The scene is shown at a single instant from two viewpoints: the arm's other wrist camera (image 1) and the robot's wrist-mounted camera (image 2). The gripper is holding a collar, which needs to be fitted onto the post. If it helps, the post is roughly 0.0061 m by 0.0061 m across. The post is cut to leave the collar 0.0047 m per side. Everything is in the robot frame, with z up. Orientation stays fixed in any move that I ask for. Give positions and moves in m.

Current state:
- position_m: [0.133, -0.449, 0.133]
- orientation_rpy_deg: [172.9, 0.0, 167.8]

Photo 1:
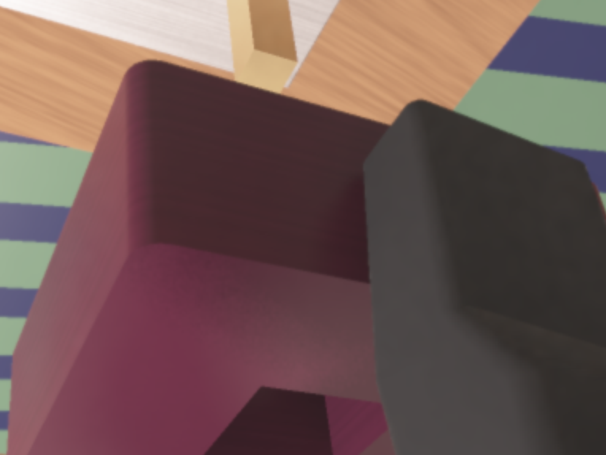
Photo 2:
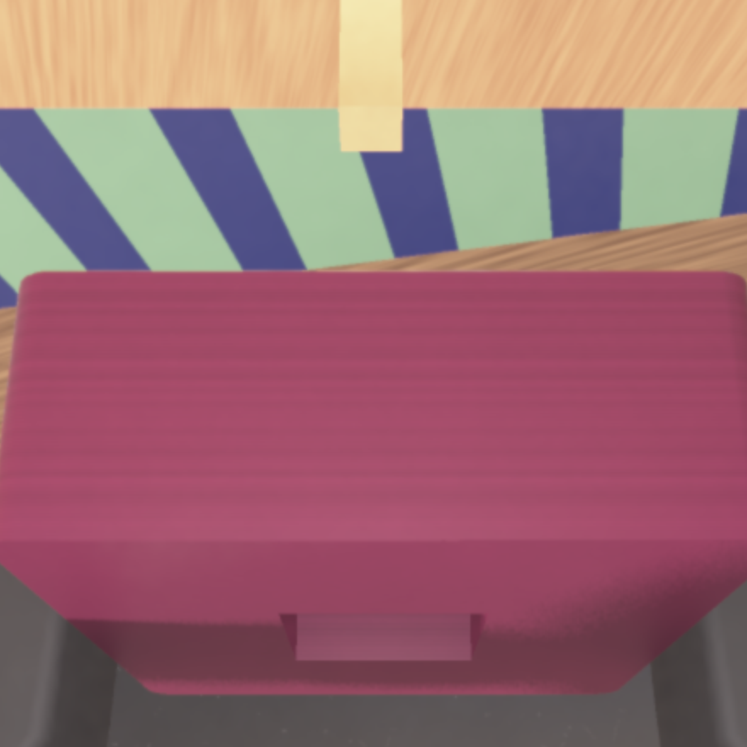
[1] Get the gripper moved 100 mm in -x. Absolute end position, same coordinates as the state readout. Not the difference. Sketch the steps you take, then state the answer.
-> Now at [0.133, -0.449, 0.133]
Move by [-0.100, 0.000, 0.000]
x: 0.133 - 0.100 = 0.033
y: -0.449 + 0.000 = -0.449
z: 0.133 + 0.000 = 0.133
=> [0.033, -0.449, 0.133]
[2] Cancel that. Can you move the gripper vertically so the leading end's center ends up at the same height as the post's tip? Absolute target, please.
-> [0.133, -0.449, 0.099]
